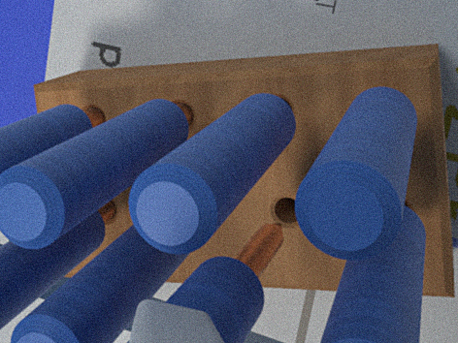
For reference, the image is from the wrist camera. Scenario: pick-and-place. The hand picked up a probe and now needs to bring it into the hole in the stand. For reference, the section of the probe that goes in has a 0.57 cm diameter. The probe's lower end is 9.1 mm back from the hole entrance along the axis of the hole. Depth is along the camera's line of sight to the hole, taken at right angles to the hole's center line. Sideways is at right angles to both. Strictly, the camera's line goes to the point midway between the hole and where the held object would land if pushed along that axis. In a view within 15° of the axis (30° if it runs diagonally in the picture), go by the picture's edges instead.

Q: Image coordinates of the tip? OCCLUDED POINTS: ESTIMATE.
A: (279, 224)

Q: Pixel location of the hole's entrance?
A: (287, 211)

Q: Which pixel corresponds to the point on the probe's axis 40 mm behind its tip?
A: (225, 295)

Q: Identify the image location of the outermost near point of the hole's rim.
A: (293, 200)

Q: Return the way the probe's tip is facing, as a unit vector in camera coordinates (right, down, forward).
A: [0.41, -0.11, 0.90]

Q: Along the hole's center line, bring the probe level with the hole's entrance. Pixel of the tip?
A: (287, 211)

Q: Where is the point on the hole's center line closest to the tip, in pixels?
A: (279, 224)

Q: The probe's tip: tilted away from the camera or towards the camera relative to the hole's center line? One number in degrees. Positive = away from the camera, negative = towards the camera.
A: 1

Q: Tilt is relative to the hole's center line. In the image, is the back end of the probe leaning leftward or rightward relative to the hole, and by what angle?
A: Leftward, 2°
